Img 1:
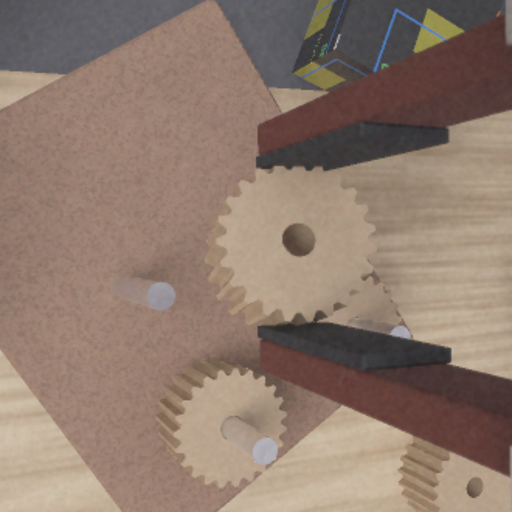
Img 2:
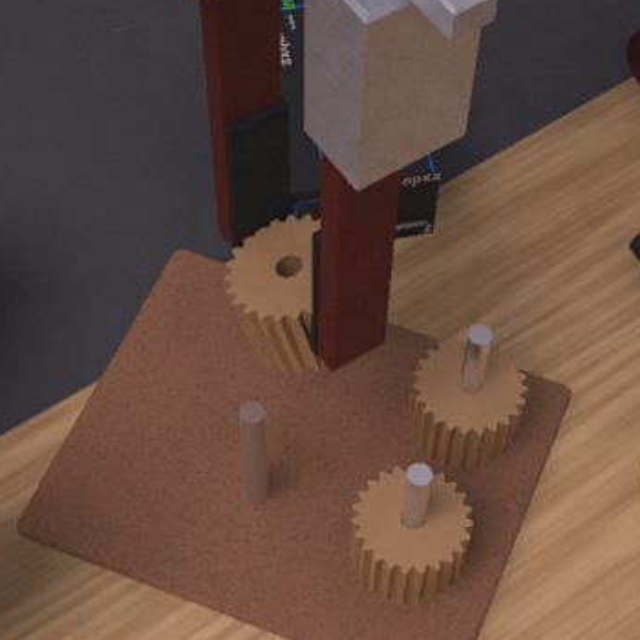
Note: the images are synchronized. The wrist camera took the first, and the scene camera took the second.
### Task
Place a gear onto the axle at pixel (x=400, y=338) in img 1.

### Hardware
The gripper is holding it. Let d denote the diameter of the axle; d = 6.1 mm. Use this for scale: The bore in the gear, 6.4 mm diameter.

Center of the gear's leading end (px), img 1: (276, 258)
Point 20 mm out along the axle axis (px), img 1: (447, 348)
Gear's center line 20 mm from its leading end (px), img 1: (298, 239)
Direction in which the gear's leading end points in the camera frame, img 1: [-0.25, 0.19, 0.95]
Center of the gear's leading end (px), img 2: (310, 320)
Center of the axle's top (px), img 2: (480, 334)
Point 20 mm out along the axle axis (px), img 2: (490, 287)
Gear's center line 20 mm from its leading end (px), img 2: (288, 266)
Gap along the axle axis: 11.5 mm
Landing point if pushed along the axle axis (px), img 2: (310, 346)
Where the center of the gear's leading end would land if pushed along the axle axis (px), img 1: (257, 258)
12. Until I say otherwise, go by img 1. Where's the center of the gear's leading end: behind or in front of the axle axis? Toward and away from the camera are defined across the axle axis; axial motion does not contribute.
In front
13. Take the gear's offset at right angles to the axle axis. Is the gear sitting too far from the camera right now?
No
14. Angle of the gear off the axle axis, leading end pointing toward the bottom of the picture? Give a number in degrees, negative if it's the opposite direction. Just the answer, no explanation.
9
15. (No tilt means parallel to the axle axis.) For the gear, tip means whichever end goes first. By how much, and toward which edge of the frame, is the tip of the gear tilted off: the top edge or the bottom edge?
9° toward the bottom edge
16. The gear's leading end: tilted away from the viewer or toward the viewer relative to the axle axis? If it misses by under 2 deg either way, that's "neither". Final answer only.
Away
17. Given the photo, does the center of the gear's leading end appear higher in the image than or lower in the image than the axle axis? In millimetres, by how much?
Higher, 14.0 mm
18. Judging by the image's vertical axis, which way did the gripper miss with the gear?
Up
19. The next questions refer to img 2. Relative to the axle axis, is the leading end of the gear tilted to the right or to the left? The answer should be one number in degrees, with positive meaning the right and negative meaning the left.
15
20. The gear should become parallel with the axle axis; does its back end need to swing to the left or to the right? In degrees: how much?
Right, 15 deg
